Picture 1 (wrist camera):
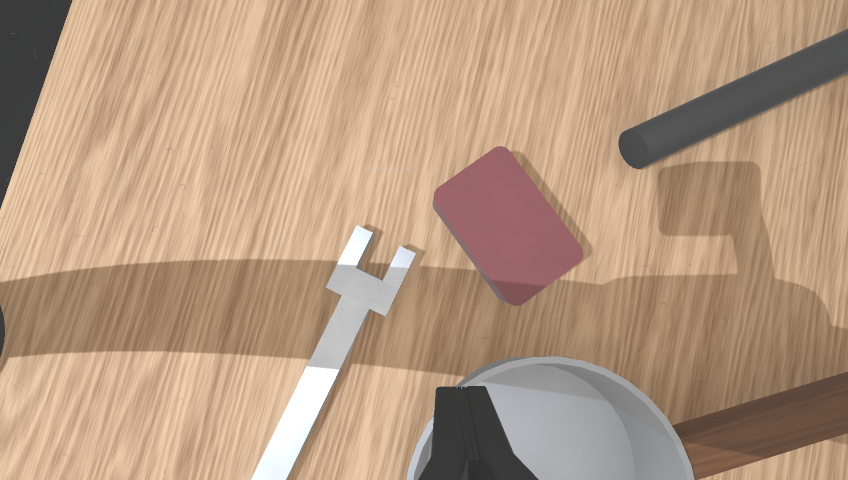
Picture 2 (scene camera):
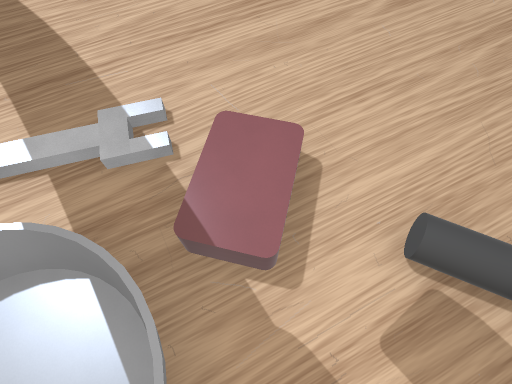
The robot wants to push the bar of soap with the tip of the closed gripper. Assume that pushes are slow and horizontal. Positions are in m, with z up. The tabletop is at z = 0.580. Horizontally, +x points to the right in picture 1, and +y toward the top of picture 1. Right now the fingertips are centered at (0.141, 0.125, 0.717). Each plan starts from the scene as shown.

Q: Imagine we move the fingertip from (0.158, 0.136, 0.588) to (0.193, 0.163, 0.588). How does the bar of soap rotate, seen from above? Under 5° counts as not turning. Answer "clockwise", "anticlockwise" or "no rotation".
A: anticlockwise

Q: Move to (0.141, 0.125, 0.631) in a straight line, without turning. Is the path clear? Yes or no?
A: Yes

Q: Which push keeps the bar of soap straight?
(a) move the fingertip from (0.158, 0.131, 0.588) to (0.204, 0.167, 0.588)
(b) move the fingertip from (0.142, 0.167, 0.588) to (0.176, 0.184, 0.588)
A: (b)

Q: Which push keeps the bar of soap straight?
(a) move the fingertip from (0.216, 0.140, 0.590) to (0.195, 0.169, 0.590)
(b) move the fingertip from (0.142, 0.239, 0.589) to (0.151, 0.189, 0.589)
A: (a)

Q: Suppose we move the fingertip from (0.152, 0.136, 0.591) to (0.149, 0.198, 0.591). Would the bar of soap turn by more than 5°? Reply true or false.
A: true

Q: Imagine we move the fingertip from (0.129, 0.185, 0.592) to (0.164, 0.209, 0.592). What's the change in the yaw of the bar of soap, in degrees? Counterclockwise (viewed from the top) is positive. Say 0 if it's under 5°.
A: -30

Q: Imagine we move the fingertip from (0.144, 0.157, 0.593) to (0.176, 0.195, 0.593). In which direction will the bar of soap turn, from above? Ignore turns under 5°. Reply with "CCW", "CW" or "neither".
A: CW
